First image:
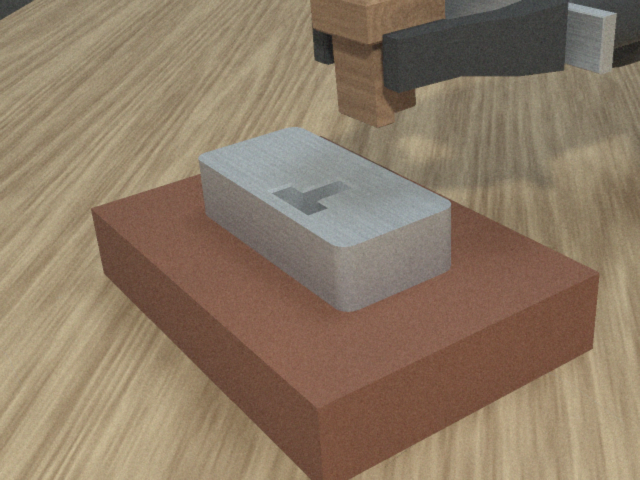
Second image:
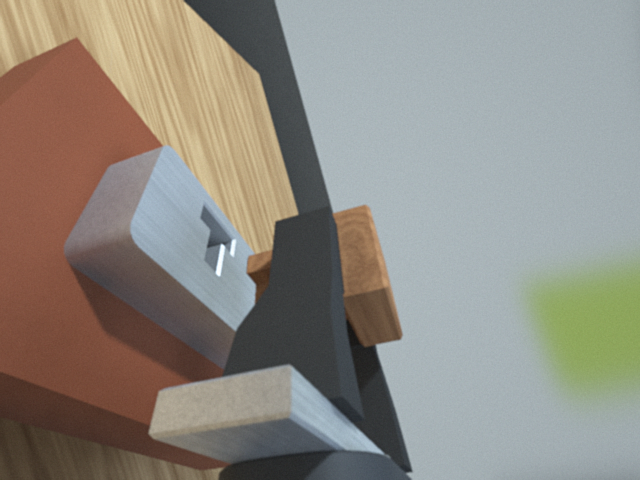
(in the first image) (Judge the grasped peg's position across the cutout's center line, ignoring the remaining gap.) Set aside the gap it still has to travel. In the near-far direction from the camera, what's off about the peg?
It's too far from the camera.
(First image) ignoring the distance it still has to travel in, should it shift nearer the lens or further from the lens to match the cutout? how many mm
nearer the lens, 19.4 mm
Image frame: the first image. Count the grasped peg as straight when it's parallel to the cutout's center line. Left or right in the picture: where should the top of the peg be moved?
Right
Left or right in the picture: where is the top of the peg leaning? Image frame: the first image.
Left
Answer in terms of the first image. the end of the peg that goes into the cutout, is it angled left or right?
right
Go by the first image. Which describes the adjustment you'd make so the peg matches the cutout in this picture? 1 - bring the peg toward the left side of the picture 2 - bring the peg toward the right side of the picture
1
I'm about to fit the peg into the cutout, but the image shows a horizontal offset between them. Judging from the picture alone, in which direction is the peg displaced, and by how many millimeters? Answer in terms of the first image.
Right, 23.7 mm.
